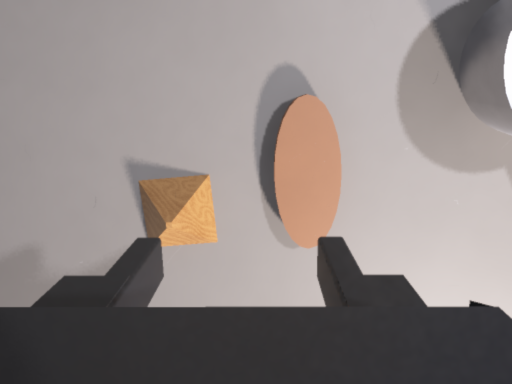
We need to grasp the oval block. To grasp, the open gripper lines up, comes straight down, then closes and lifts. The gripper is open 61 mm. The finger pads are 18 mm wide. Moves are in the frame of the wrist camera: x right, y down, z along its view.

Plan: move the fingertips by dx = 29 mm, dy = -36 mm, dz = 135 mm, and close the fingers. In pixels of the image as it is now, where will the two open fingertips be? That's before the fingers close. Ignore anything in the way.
[245, 178] and [327, 177]

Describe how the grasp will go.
A finger hits the oval block on the way in.

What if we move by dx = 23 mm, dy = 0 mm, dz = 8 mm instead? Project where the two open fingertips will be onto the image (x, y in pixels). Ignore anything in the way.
[223, 253] and [369, 253]

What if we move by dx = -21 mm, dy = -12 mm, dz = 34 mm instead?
[136, 220] and [261, 219]

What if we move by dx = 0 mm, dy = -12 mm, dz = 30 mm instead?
[178, 220] and [306, 219]

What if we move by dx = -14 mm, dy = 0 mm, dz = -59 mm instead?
[50, 295] and [295, 295]
